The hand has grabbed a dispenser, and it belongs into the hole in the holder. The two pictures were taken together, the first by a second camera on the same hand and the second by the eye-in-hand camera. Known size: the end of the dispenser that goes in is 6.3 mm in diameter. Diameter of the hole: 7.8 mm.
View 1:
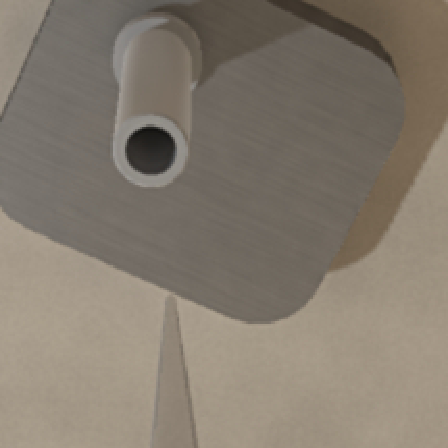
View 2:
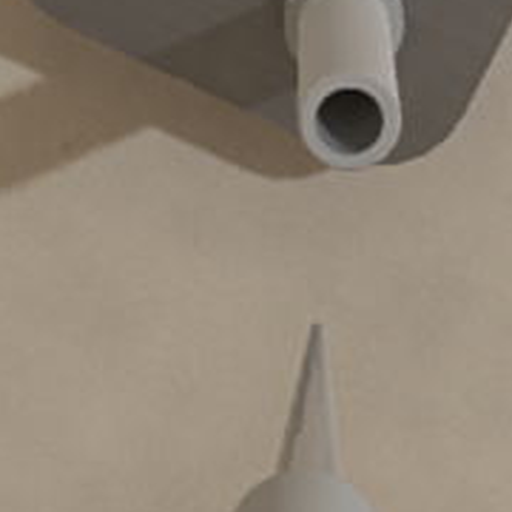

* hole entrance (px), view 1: (151,150)
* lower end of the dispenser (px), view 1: (170,299)
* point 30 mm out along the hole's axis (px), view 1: (146,215)
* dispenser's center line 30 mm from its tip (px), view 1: (173,412)
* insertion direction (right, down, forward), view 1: [-0.03, -0.45, 0.89]
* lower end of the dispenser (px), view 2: (317,329)
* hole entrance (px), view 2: (349,121)
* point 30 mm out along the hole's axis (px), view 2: (353,193)
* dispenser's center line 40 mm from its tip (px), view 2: (307,481)
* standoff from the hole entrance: 67 mm
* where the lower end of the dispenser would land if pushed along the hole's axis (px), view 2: (315,140)
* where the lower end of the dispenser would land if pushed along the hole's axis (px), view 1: (175,136)

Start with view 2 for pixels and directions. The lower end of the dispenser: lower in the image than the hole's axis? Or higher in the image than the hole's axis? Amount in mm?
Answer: lower, 2 mm

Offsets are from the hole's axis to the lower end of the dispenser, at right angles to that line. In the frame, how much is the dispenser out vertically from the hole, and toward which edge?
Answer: 2 mm, toward the bottom edge

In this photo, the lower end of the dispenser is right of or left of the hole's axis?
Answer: left

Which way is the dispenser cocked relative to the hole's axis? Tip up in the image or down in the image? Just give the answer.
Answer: down

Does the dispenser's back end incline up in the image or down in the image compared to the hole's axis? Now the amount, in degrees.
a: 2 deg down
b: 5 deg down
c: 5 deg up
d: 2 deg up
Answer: d

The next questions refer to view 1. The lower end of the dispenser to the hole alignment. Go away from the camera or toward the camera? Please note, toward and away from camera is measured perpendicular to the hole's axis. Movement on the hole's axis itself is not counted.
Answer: away

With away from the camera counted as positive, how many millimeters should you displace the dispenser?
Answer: 2 mm
